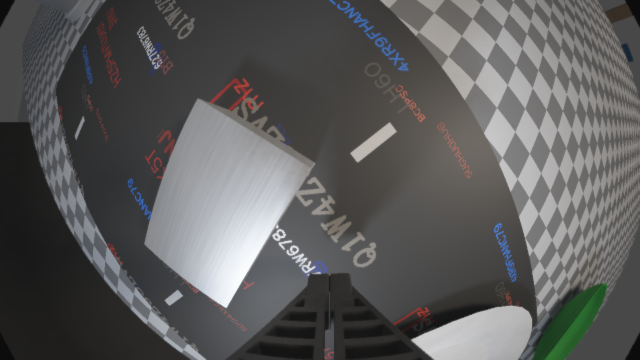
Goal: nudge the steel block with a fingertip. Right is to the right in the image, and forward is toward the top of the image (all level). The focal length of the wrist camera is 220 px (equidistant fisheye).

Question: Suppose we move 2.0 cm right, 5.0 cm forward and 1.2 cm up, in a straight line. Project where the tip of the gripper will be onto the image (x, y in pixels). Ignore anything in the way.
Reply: [383, 189]

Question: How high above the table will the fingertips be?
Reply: 3.7 cm

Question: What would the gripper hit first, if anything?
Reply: Nothing

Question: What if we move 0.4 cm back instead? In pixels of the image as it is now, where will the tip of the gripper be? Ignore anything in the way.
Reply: [329, 289]

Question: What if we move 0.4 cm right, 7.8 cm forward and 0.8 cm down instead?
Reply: [340, 120]

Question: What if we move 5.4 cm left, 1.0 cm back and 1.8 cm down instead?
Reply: [241, 273]

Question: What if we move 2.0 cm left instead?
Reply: [289, 281]

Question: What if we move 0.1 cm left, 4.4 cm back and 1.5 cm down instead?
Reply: [327, 323]
